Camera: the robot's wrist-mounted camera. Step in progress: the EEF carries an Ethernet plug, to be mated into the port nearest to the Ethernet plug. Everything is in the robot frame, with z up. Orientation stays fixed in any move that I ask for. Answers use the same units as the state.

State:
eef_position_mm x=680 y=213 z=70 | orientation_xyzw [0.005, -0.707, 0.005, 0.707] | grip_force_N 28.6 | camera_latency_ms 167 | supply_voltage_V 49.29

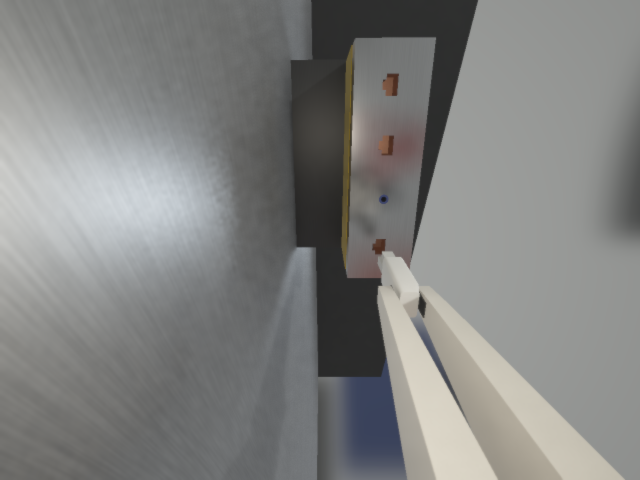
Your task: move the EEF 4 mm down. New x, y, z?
x=680 y=213 z=66
